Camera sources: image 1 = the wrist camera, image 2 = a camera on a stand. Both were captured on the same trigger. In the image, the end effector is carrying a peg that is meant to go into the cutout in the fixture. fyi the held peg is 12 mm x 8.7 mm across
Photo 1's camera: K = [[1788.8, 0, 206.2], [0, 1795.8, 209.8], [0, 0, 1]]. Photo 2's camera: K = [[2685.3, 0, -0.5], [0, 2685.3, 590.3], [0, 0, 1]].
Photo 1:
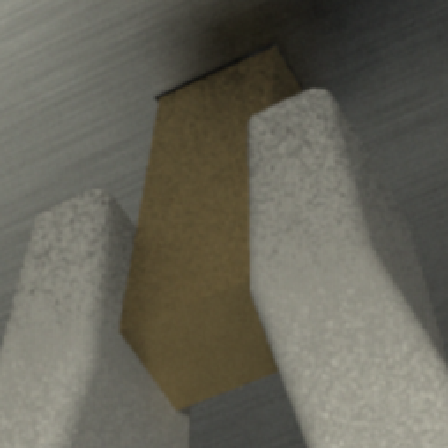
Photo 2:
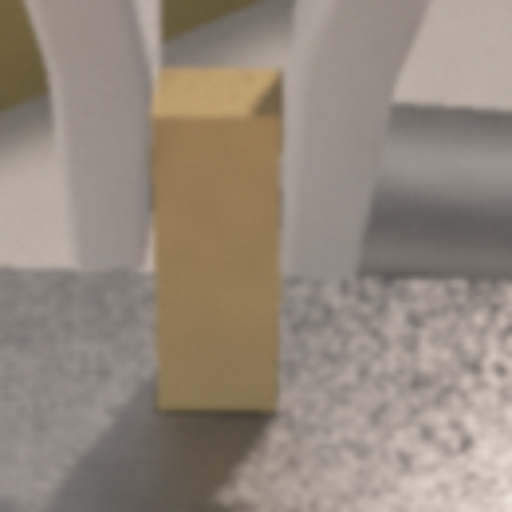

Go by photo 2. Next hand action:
It's lined up and straight, so push it straight in.
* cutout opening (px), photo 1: (238, 107)
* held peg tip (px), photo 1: (239, 109)
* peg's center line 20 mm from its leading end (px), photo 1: (226, 239)
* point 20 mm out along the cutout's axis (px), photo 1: (231, 238)
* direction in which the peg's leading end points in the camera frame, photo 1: [0.07, -0.57, 0.82]
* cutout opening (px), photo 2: (217, 386)
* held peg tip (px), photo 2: (219, 384)
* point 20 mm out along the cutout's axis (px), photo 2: (221, 221)
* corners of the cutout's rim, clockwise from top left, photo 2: (159, 357), (280, 361), (278, 416), (153, 412)
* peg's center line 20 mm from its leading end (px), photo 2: (218, 216)
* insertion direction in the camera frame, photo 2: [0.04, 0.75, 0.66]
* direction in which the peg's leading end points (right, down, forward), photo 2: [0.06, 0.76, 0.65]
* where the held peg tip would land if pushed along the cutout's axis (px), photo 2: (219, 387)
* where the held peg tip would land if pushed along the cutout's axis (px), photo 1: (240, 107)
